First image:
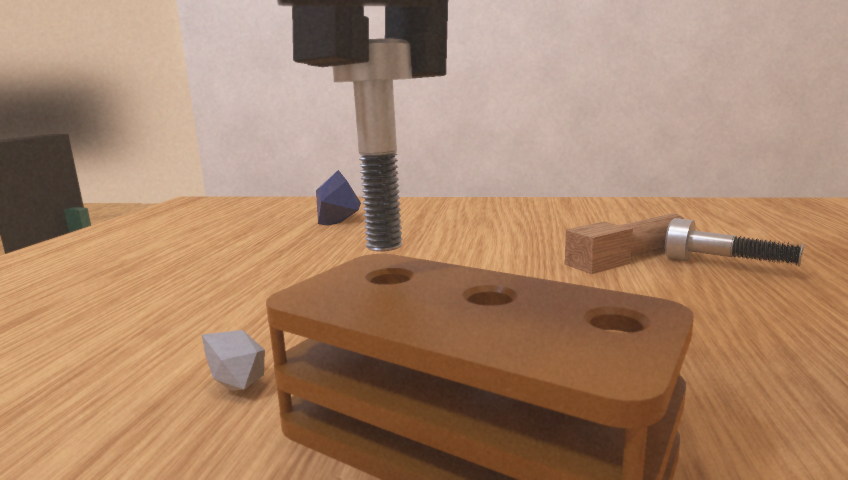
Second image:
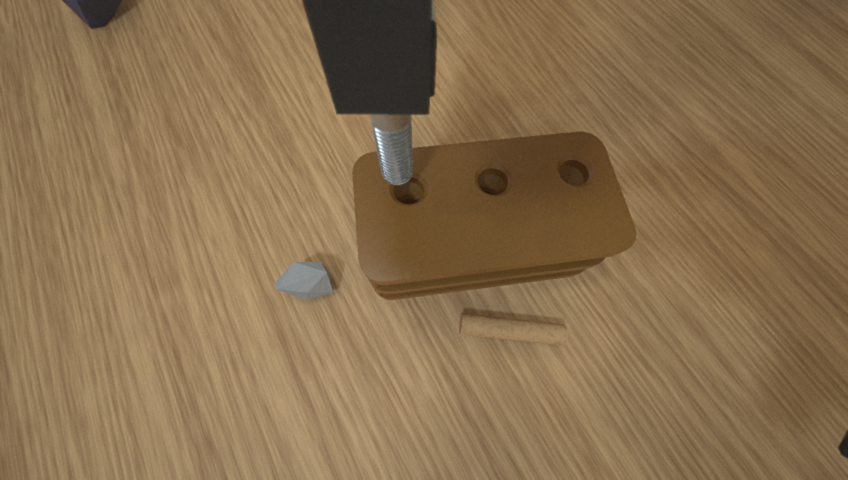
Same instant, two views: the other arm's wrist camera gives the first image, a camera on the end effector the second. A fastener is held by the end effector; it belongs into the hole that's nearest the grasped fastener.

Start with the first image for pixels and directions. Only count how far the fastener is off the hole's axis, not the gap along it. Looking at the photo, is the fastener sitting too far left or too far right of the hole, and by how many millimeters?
Too far left, 2 mm
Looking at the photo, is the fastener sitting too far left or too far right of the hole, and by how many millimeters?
Too far left, 2 mm
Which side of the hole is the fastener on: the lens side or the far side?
the far side
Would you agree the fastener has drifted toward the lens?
No
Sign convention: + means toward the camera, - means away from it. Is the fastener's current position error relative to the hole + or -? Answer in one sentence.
The error is -.
